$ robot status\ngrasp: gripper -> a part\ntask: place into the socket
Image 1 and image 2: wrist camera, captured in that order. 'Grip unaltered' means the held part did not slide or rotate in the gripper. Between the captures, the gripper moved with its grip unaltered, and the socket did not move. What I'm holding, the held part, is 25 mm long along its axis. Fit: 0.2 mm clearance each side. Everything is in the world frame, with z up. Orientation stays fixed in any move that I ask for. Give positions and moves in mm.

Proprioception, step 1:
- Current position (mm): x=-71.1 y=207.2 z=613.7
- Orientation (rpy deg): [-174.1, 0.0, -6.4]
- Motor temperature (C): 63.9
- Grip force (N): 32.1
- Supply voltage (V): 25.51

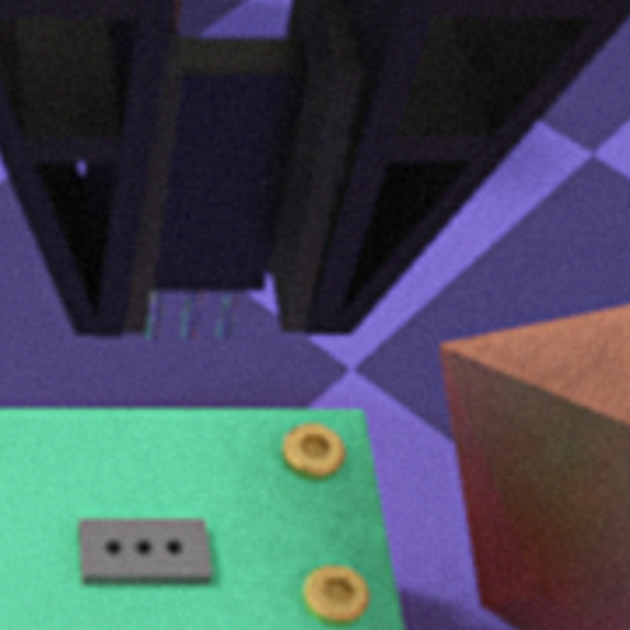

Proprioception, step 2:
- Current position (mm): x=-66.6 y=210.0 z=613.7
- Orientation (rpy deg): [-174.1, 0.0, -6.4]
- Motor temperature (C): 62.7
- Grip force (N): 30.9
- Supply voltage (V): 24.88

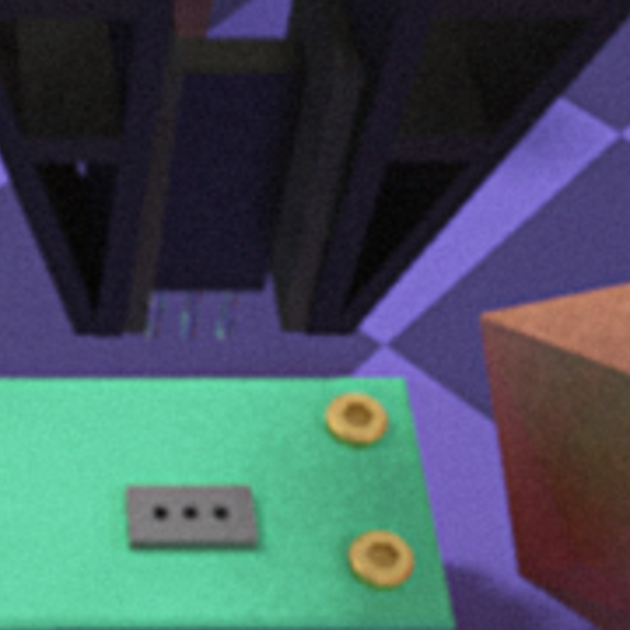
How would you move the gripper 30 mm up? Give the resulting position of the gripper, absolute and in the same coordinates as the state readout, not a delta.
x=-66.6 y=210.0 z=643.7

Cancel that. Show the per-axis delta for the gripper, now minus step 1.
x=4.5 y=2.8 z=0.0
